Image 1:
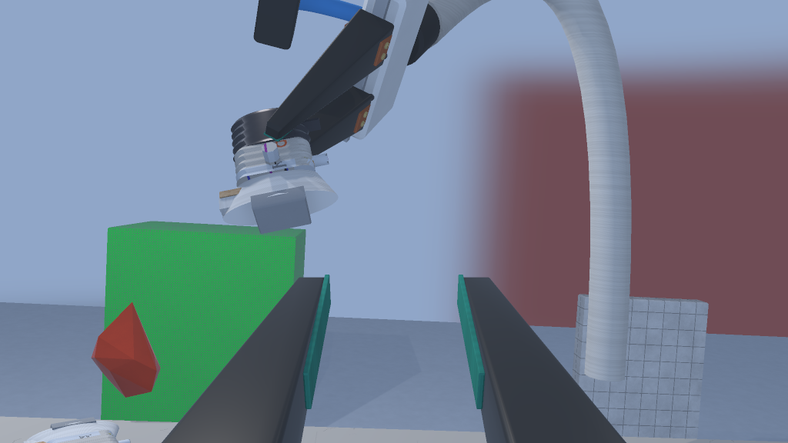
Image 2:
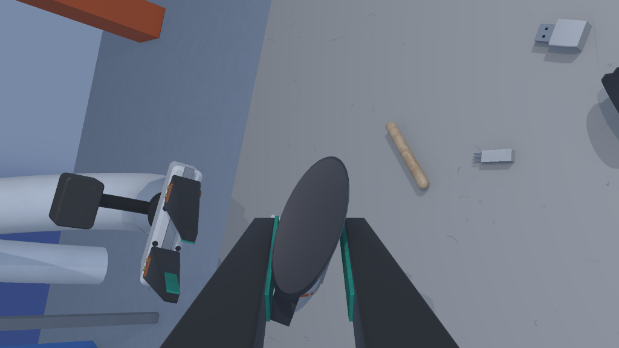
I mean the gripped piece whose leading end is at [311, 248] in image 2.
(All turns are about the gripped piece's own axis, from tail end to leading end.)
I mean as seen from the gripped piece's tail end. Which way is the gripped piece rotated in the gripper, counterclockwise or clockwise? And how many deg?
clockwise, 20 degrees
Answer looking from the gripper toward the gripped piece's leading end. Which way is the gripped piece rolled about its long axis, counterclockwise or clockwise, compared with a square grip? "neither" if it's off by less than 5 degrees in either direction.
clockwise
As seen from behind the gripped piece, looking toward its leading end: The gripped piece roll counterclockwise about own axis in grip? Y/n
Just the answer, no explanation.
no
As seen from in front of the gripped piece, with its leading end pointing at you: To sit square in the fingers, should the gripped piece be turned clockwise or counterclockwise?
clockwise
